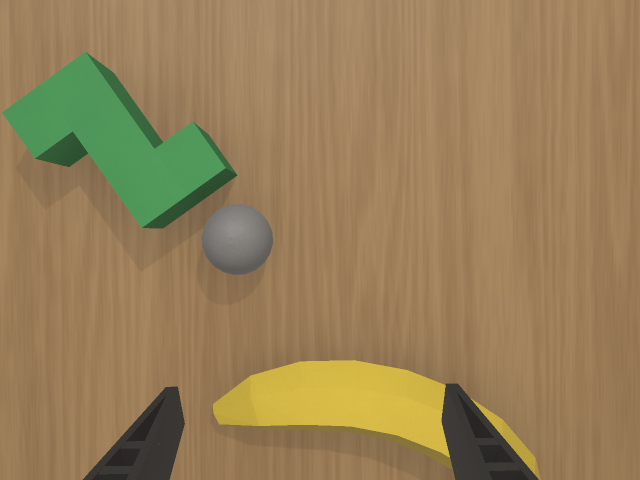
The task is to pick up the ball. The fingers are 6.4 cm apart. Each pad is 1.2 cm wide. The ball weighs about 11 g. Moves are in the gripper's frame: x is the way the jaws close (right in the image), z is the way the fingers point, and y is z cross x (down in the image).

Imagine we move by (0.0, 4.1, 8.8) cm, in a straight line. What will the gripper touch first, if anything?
Nothing

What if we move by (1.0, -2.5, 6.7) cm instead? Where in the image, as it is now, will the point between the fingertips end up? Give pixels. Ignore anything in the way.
(341, 206)

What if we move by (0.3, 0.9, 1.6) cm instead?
(323, 384)

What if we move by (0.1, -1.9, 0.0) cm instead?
(316, 340)

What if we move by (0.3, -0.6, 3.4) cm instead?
(322, 305)
